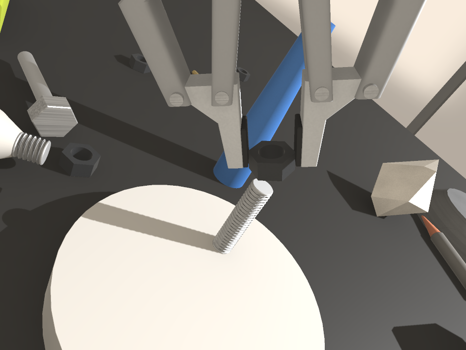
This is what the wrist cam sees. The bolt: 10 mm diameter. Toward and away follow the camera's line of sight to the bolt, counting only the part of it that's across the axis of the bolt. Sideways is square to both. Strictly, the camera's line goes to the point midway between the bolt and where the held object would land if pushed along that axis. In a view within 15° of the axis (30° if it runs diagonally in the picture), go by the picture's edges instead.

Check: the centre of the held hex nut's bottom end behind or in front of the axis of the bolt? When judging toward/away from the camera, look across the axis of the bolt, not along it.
Behind
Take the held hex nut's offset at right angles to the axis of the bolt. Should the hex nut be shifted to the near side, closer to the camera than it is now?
Yes
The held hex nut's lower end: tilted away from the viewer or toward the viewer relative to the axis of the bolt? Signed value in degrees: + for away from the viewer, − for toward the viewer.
+14
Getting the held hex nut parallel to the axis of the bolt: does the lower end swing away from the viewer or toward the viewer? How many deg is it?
Toward, 14°
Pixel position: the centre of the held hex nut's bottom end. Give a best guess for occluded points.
x=271, y=169
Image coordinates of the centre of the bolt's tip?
x=263, y=186
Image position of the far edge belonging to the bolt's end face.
x=266, y=181
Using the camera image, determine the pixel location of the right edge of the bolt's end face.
x=272, y=192
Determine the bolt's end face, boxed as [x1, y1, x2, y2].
[252, 177, 273, 194]
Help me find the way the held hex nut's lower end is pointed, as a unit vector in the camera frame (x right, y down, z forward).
[0.07, 0.81, 0.58]
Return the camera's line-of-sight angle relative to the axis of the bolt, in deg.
59°
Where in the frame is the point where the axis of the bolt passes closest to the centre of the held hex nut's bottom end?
x=271, y=173
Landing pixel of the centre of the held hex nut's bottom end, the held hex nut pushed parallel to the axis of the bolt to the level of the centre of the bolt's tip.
x=263, y=181
